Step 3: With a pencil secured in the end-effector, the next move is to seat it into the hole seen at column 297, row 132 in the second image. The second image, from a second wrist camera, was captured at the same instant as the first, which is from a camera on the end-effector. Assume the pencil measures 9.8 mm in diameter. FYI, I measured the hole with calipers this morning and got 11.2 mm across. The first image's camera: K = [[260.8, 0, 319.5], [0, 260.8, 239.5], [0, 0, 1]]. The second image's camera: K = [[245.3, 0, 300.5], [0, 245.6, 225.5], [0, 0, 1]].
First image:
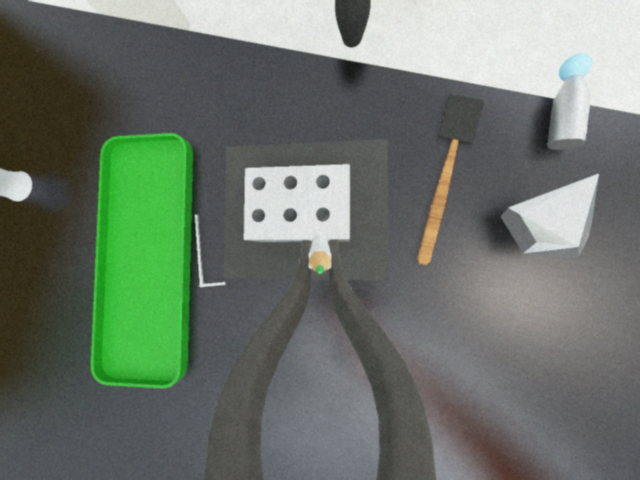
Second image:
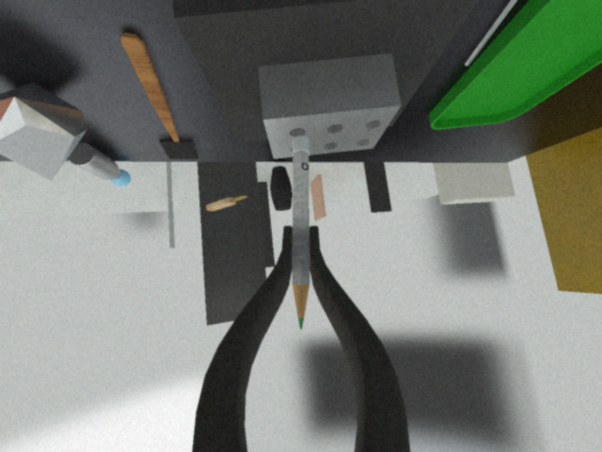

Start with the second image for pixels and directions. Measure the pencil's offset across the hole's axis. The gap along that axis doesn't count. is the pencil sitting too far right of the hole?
yes

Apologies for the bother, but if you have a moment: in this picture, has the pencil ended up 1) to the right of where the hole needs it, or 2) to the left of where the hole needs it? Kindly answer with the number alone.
1

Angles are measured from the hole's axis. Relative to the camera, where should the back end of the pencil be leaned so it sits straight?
Away from the camera

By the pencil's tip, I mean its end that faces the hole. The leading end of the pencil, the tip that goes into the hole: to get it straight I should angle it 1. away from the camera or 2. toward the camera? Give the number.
2

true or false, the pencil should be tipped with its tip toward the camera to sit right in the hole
true

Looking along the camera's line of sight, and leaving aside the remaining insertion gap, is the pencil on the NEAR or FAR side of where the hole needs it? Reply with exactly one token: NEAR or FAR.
NEAR

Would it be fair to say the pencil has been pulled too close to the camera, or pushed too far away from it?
pulled

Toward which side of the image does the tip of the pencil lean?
Right

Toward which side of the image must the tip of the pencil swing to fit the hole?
Left

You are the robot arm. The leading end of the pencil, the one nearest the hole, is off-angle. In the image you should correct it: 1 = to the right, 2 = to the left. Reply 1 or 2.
2
